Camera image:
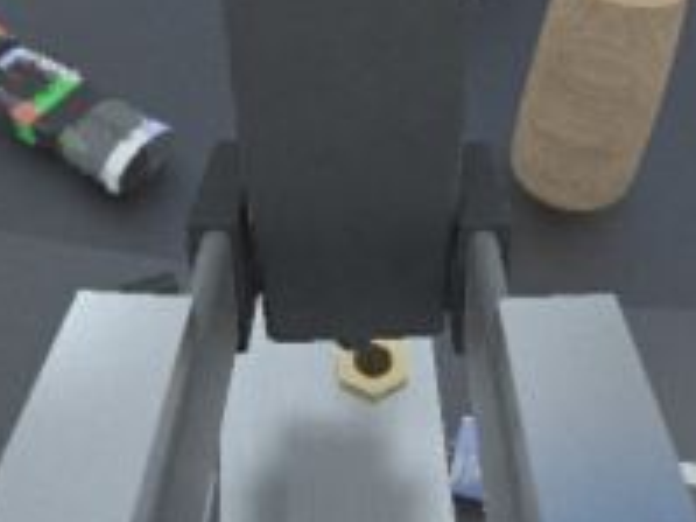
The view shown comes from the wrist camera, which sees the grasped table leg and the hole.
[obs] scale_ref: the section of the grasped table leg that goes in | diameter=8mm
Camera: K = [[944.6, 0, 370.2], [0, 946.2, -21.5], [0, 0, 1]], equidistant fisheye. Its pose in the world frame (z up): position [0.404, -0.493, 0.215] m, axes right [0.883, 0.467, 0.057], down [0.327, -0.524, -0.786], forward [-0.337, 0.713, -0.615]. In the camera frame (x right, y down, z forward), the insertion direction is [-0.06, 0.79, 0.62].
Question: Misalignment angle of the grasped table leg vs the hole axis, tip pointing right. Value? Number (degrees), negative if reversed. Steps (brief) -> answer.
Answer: Tip at (354, 336)
50 mm back along its center line: (350, 167)
If it were straight, that would be at (368, 176)
The difference has a component of 18.9 px left
At about 6.36 px/mm, that's 18.9 / 6.36 = 3.0 mm
Its top leans asin(3.0 / 50) = 3° that way, so its tip points right
Final answer: 3
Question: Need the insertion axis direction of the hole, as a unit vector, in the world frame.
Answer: [0.00, 0.00, -1.00]
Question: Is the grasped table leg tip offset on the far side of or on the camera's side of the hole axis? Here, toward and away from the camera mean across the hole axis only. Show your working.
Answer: Tip at (354, 336), hole at (372, 360)
Gap along the axis ≈ 21.2 mm
Pushed straight in, it lands at (350, 385)
Its miss has a component of 26.9 px towards the camera
Scale that way ≈ 3.97 px/mm
Offset = 26.9 / 3.97 = 6.8 mm
Final answer: Camera's side
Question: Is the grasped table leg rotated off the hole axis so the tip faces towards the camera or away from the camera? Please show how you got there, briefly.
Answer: If it were straight, the grasped table leg would be seen about 30° from end-on
It's seen about 32° from end-on
Its top leans 32 - 30 = 2° away from the camera, so its tip points towards the camera
Final answer: Towards
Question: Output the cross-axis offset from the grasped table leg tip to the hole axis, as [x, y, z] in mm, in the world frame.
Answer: [1.4, 7.9, 0.0]
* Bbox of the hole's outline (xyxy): [352, 343, 393, 378]
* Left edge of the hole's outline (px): (352, 358)
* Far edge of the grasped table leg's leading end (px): (356, 320)
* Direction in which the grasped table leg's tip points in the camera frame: [0.00, 0.81, 0.59]
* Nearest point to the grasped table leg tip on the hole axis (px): (379, 310)
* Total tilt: 4 degrees
